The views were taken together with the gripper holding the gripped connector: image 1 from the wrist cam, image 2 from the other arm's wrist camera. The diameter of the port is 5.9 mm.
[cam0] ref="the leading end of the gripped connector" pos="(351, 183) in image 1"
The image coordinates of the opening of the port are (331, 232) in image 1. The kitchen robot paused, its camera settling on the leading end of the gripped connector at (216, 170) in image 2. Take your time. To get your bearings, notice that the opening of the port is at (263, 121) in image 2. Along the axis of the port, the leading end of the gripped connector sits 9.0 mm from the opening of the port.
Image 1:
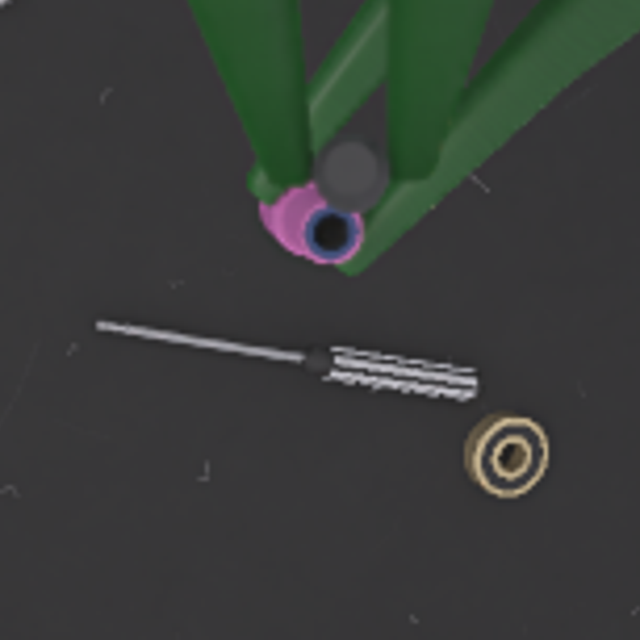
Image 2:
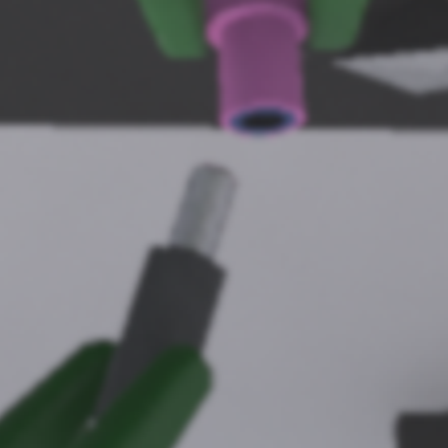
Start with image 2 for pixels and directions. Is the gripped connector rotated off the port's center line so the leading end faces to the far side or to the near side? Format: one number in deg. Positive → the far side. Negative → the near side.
-2
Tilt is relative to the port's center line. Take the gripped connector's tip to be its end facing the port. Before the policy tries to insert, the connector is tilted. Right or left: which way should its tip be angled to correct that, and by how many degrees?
Left, 19 degrees
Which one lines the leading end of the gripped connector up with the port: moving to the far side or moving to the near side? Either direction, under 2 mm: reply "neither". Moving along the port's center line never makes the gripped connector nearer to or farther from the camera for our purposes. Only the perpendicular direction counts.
Far side
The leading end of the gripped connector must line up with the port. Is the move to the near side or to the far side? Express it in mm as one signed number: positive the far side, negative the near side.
6.9
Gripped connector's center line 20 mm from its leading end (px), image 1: (351, 176)
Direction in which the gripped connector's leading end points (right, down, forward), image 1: [-0.06, -0.01, 1.00]
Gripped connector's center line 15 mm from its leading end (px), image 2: (177, 295)
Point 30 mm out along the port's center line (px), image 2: (279, 364)
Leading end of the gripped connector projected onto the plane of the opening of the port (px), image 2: (213, 99)
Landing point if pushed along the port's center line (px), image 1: (335, 174)
